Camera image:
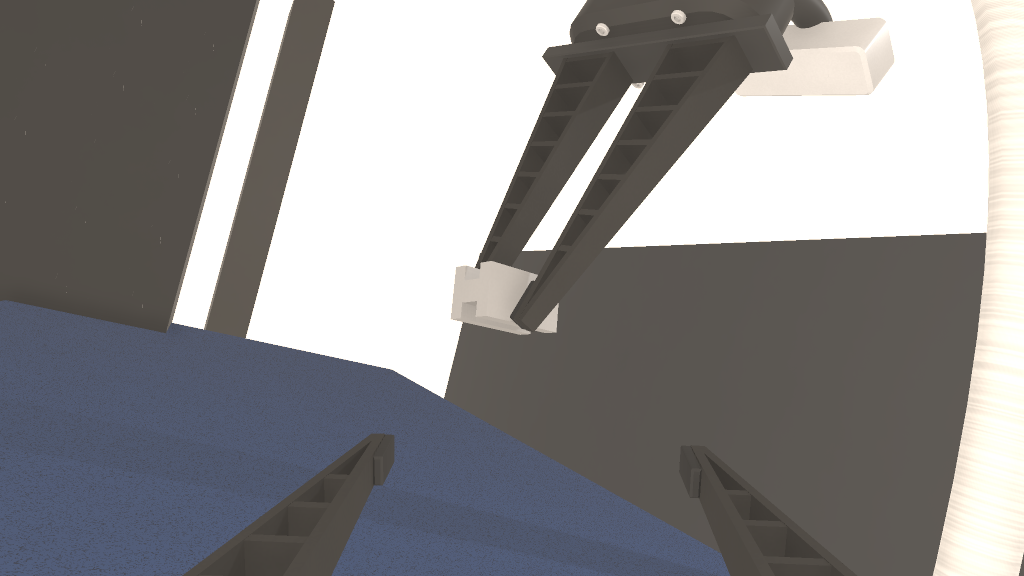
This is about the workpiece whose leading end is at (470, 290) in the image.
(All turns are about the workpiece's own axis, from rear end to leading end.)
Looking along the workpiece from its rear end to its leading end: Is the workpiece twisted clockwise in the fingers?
yes
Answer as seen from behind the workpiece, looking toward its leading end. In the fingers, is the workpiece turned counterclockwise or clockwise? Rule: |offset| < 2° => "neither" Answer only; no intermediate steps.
clockwise
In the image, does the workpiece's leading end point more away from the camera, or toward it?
toward
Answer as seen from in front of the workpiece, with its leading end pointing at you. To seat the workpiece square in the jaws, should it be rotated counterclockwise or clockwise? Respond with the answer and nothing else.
clockwise
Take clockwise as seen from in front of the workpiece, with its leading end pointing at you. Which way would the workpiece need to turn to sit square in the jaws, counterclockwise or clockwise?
clockwise
